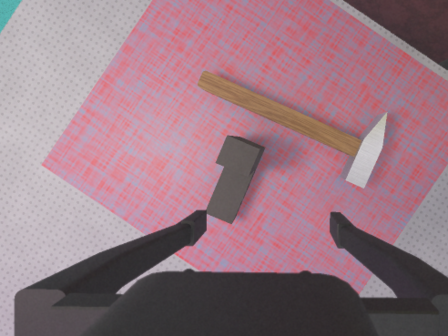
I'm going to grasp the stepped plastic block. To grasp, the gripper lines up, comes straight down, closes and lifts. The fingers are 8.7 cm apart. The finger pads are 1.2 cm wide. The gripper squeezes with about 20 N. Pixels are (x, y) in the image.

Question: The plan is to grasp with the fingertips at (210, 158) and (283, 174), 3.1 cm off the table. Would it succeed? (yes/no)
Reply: yes
